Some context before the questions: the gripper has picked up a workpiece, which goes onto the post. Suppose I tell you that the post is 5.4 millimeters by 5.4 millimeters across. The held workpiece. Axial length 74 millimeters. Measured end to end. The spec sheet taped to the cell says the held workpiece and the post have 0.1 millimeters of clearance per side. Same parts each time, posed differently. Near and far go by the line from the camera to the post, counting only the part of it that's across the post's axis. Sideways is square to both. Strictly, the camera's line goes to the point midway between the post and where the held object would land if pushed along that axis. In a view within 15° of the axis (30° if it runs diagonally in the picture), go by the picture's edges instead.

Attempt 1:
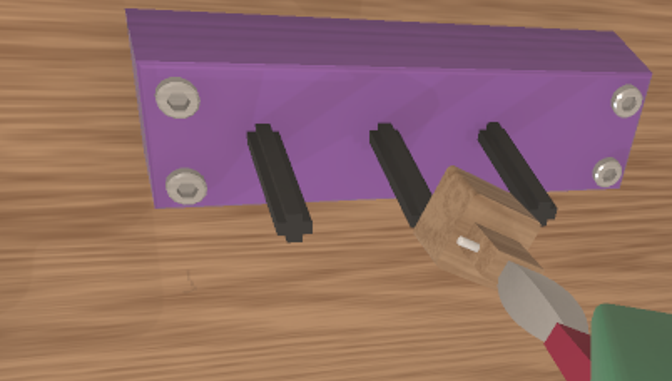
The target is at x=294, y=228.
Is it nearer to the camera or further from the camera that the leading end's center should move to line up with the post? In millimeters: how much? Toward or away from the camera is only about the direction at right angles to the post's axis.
7.0 mm nearer
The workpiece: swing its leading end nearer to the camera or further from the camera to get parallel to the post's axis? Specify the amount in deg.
10 deg nearer
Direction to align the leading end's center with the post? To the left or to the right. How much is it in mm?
25.8 mm left
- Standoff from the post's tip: 3.8 mm

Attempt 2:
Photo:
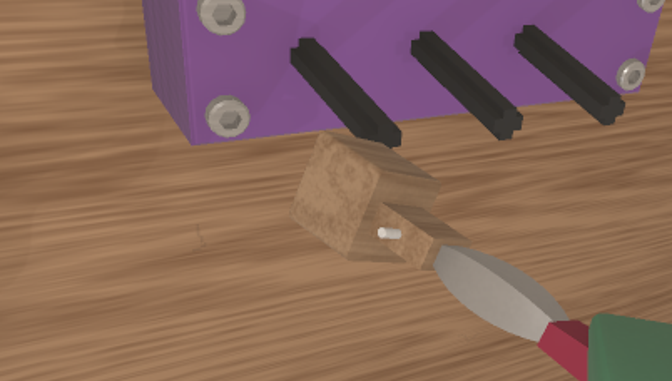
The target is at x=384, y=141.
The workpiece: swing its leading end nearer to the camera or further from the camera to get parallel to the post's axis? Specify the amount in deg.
10 deg further
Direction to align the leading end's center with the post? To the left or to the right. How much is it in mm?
8.9 mm right
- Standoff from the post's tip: 2.4 mm

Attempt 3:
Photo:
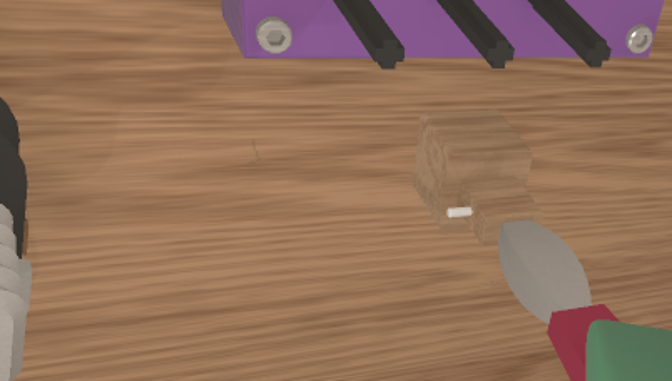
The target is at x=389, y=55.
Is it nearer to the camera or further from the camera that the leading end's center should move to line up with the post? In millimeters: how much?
0.0 mm
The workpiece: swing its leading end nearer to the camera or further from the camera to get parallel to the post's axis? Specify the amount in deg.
0 deg
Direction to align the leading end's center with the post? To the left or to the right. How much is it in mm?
0.0 mm
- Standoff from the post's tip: 31.4 mm

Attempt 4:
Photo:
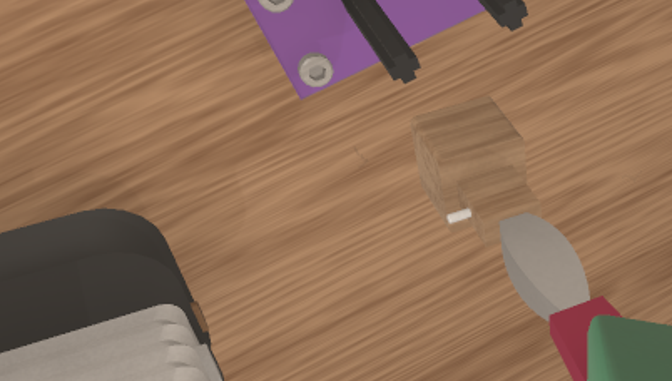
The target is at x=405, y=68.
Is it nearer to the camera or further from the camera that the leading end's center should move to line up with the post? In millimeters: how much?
2.7 mm further
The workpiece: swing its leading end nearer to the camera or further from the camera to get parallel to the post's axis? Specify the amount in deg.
0 deg
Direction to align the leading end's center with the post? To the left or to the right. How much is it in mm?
0.2 mm right
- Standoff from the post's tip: 27.4 mm

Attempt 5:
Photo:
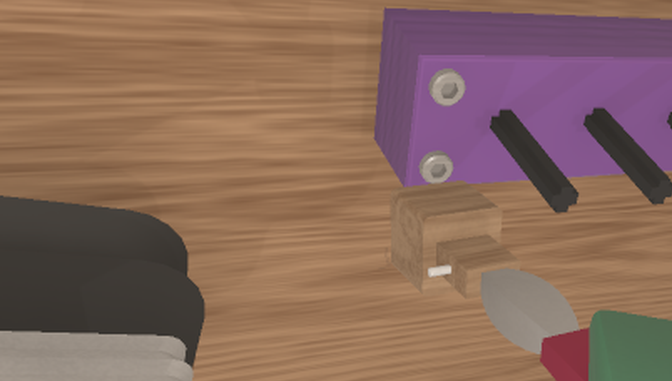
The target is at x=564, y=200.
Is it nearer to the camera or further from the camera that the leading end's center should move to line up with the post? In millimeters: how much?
17.6 mm further
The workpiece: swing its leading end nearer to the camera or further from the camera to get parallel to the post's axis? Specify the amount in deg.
7 deg nearer
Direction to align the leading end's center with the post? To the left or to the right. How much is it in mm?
21.5 mm right
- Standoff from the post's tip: 3.7 mm
